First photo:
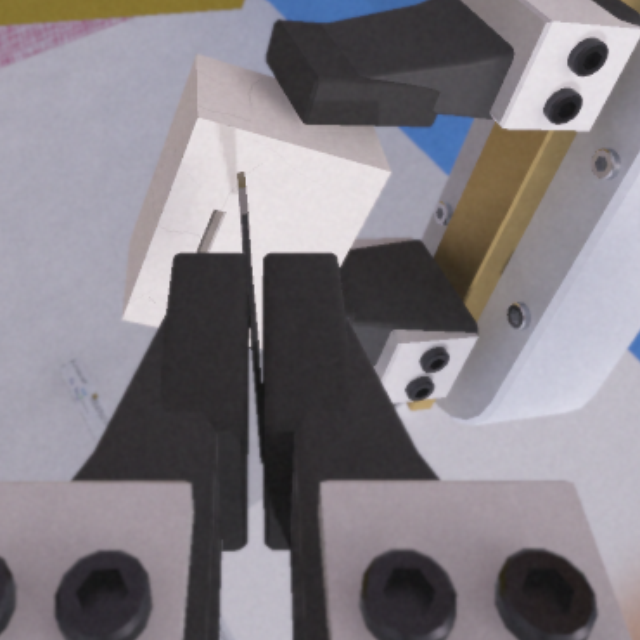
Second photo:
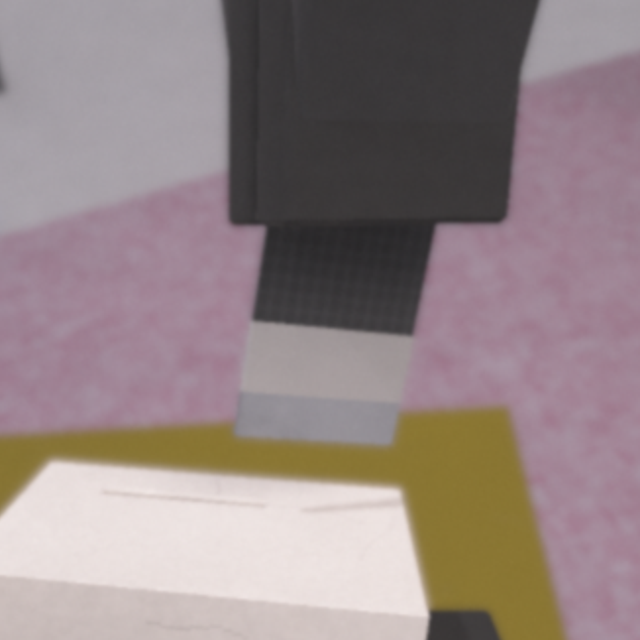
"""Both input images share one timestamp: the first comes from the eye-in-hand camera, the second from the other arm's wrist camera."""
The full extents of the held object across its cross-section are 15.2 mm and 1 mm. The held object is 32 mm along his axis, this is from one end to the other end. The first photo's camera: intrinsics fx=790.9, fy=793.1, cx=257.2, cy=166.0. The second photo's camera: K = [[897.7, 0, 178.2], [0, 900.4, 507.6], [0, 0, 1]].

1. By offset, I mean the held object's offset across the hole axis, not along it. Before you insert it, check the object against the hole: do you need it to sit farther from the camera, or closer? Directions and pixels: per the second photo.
Farther
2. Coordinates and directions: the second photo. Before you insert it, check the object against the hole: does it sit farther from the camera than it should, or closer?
Closer
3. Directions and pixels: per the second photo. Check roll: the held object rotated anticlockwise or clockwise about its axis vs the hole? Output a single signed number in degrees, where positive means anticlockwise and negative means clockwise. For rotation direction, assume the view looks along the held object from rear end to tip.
23
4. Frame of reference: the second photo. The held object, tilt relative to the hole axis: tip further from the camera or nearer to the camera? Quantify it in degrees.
Nearer, 2 deg
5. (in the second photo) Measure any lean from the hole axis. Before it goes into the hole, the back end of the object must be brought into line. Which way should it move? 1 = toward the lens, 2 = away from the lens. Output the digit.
1
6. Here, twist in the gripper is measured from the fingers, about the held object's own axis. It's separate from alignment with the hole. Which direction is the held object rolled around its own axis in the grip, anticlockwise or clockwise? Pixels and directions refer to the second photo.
Anticlockwise
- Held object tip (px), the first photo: (244, 224)
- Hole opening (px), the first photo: (201, 254)
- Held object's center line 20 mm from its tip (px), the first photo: (252, 324)
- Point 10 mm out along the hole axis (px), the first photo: (202, 302)
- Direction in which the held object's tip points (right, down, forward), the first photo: [-0.06, -0.46, 0.88]
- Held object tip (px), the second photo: (313, 439)
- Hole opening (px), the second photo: (183, 497)
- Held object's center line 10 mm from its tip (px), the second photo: (334, 328)
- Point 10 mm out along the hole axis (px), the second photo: (187, 396)
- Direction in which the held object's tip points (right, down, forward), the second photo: [-0.13, 0.94, 0.33]
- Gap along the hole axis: 7 mm
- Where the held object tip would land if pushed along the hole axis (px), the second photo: (307, 514)
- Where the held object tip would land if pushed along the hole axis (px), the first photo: (240, 191)
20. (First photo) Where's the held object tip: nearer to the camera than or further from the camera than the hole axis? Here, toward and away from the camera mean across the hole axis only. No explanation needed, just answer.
Nearer
